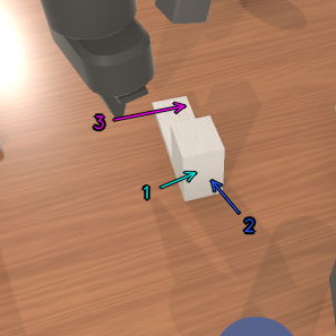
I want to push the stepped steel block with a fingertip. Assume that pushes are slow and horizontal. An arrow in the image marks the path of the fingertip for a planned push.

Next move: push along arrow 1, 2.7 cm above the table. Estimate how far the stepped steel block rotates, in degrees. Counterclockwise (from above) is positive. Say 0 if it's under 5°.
18
